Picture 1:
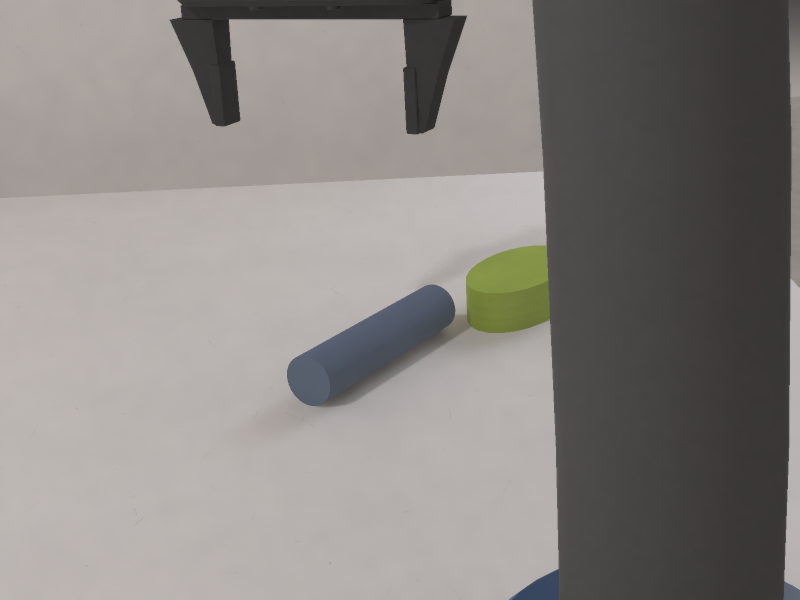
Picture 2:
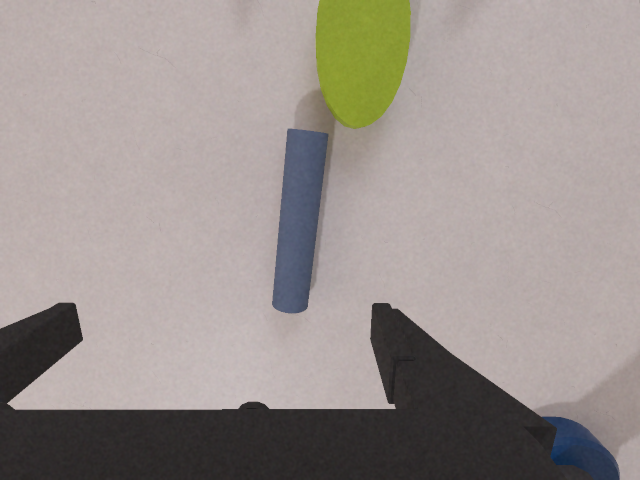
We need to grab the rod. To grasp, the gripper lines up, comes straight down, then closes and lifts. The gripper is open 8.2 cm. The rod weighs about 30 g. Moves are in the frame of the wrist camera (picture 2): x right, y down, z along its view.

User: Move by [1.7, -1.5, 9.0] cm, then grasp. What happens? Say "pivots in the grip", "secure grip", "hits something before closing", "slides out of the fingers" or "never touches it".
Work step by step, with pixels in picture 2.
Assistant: Open fingertips: [229, 253] and [377, 254]
Their height above the table: 1.2 cm
Way in: clear.
The fingers overlap it by 0.9 cm from their tips.
Width at the pads: 2.0 cm
Once gripped, the pads press on it about 10° from head-on.
Weight: about 30 g
Center of mass: [298, 224], 1.7 cm horizontally from the middle of where it's gripped
The pads can hold that.
Answer: secure grip

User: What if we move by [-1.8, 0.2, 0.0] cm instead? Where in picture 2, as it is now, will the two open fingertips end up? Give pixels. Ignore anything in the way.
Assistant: [16, 328] and [306, 328]

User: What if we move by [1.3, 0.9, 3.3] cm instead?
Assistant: [178, 323] and [392, 323]

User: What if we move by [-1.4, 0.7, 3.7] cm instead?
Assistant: [111, 317] and [320, 317]

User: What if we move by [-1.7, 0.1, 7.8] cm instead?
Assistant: [157, 286] and [315, 286]

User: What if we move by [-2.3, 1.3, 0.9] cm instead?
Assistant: [29, 354] and [294, 354]

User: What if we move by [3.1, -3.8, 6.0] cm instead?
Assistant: [240, 208] and [416, 209]

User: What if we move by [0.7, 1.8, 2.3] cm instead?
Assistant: [146, 355] and [379, 355]
